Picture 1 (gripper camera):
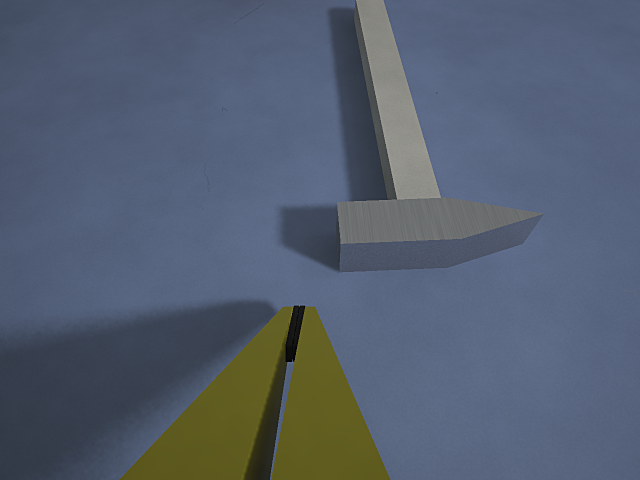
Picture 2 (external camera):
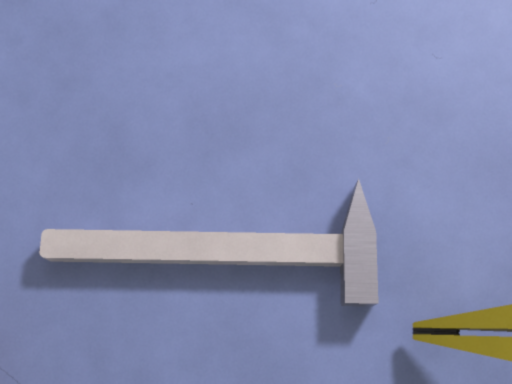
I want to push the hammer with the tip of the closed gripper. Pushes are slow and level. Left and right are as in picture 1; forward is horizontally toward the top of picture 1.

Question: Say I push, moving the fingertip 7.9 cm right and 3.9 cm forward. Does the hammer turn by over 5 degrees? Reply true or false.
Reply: true

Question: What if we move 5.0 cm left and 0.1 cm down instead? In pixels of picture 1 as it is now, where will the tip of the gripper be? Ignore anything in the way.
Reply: (163, 313)

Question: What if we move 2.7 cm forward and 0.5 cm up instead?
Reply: (301, 243)
